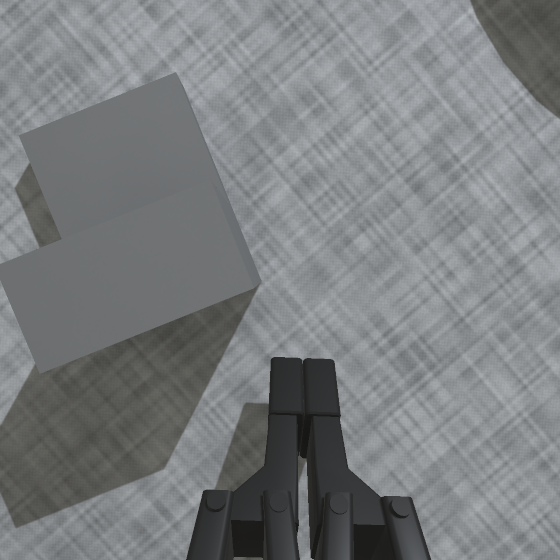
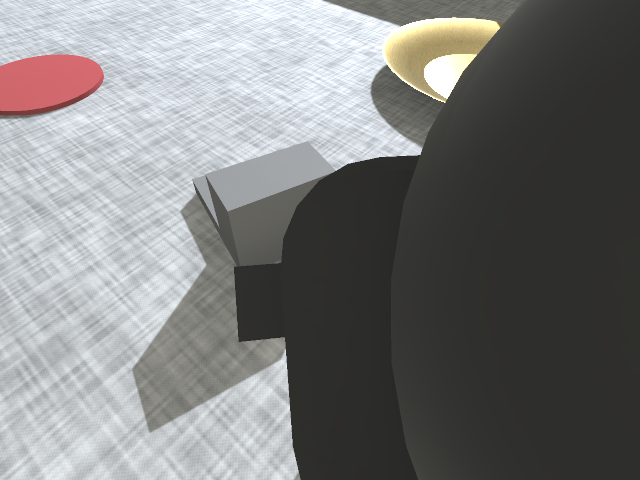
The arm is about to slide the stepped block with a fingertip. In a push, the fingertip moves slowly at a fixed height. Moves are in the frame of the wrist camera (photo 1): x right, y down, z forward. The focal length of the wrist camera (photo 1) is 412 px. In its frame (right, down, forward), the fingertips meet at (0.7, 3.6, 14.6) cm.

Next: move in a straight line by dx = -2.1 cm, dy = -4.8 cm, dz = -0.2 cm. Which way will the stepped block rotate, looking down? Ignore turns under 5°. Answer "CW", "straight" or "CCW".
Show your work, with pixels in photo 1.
The push goes from (300, 381) to (239, 245).
In photo 1, it goes mostly up.
The center of mass is at (147, 243). Projected to the push's height, it's at (158, 245).
The push's line passes right of the center of mass.
Pushing up, right of the center of mass, turns it counterclockwise.
Answer: CCW
